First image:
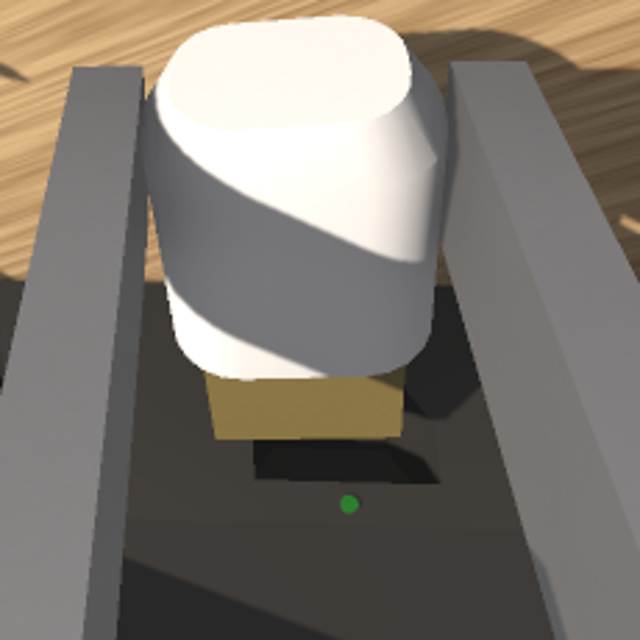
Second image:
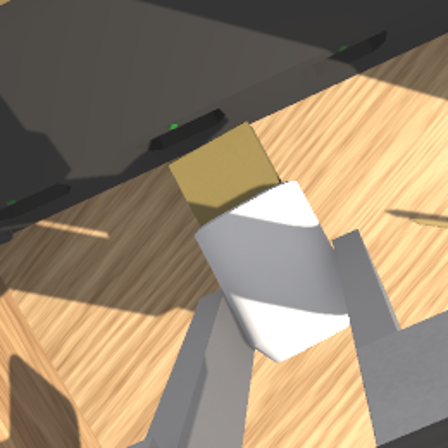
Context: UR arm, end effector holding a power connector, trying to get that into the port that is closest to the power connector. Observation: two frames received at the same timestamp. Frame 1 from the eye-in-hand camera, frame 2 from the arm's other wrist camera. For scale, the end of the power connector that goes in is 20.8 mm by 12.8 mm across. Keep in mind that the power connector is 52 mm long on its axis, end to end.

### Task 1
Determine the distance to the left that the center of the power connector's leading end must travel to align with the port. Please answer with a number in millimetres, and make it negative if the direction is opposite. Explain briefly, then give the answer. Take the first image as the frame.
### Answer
Tip at (303, 390), port at (342, 430)
Gap along the axis ≈ 5.6 mm
Pushed straight in, it lands at (301, 415)
Its miss has a component of 42.7 px to the left
Scale that way ≈ 8.52 px/mm
Offset = 42.7 / 8.52 = 5.0 mm
Final answer: -5.0

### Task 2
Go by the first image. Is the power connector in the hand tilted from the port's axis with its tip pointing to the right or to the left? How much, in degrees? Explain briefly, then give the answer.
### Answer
Tip at (303, 390)
50 mm back along its center line: (287, 87)
If it were straight, that would be at (333, 84)
The difference has a component of 45.0 px to the left
At about 11.64 px/mm, that's 45.0 / 11.64 = 3.9 mm
Its rear end leans asin(3.9 / 50) = 4° that way, so its tip points to the right
Final answer: right, 4 degrees

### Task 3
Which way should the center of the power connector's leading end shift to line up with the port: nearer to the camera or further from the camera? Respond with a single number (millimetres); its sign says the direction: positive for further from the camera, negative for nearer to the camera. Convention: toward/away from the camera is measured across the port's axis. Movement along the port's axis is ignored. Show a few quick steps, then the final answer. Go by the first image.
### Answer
The first image: tip at (303, 390), port at (342, 430)
The second image: tip at (213, 146), port at (184, 132)
Let g be the gap along the axis, d the offset away from the first image's camera, and s the offset to the right in the first image
s ≈ -5.0 mm
In the first image it looks 3.6 mm out along the axis: 0.51 g + 0.86 d + 0.03 s = 3.6
In the second image it looks 5.7 mm out along the axis: 0.97 g + 0.24 d = 5.7
Solving: g = 5.6 mm, d = 1.0 mm
Final answer: -1.0
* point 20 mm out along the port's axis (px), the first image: (356, 335)
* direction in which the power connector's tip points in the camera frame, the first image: [0.16, 0.68, 0.71]
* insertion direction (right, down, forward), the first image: [0.08, 0.69, 0.72]
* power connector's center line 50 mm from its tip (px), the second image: (312, 333)
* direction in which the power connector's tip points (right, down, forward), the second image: [-0.47, -0.88, 0.10]
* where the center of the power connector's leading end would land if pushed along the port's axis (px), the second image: (203, 125)

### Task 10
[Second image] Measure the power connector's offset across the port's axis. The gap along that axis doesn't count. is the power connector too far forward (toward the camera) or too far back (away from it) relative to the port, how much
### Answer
too far back, 1.2 mm

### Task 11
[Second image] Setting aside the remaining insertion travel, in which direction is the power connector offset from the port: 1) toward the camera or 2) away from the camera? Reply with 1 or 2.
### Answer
2
